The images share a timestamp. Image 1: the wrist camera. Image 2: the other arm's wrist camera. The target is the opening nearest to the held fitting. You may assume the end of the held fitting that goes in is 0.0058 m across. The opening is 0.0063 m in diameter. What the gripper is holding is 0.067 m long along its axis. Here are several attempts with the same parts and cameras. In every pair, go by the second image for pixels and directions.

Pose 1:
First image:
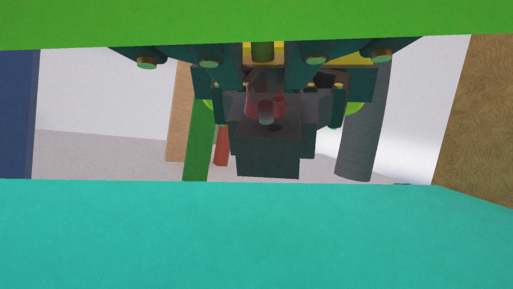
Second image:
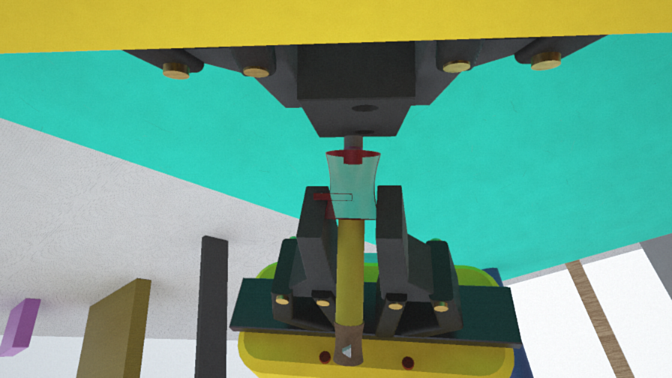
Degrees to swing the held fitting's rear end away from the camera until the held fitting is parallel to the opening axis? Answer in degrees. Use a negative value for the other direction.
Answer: 0
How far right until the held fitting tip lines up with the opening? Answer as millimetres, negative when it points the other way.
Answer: 3.2
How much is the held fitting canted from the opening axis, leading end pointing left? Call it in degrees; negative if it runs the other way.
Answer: -2
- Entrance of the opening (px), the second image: (363, 132)
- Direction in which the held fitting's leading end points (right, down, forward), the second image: [0.03, -1.00, 0.05]

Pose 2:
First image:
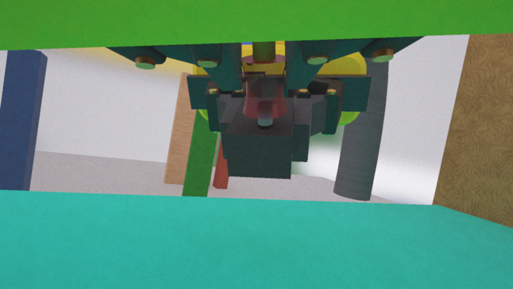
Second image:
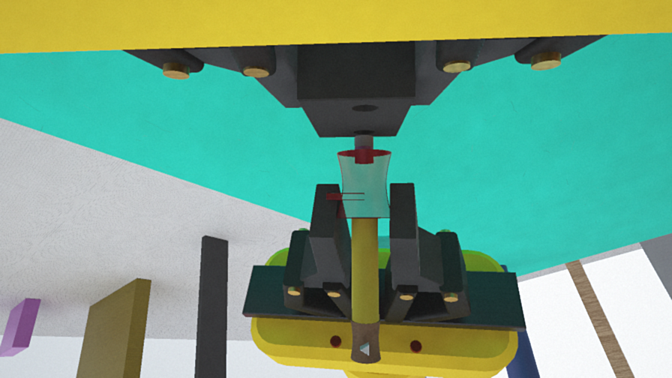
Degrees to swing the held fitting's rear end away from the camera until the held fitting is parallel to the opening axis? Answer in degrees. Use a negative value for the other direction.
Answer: 0
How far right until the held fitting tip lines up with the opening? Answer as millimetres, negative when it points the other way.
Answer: 0.0
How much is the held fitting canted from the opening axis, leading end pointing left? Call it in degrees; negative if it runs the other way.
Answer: 0
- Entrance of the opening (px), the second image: (363, 132)
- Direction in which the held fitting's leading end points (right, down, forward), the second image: [0.00, -1.00, 0.06]

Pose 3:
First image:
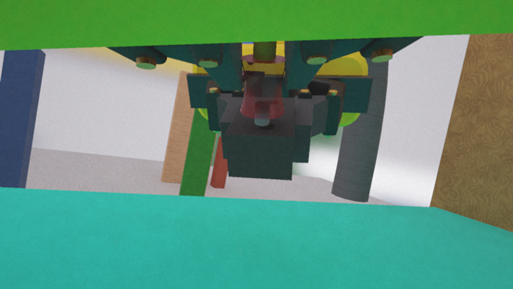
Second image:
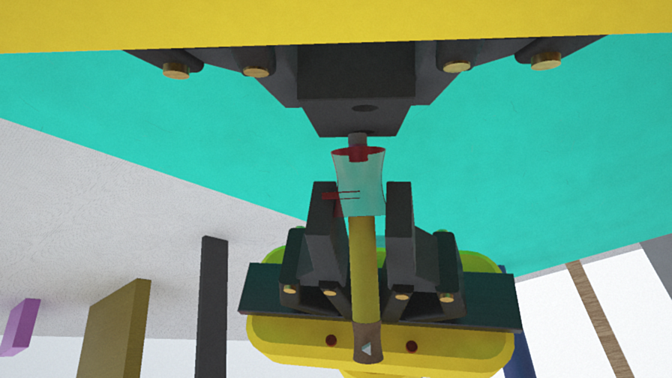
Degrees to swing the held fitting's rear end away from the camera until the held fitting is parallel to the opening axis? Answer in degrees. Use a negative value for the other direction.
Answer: 1
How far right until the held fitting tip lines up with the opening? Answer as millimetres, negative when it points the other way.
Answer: 2.0
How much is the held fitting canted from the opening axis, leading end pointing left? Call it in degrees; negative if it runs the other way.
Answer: 3
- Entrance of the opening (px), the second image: (363, 132)
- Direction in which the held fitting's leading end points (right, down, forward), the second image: [-0.04, -1.00, 0.07]
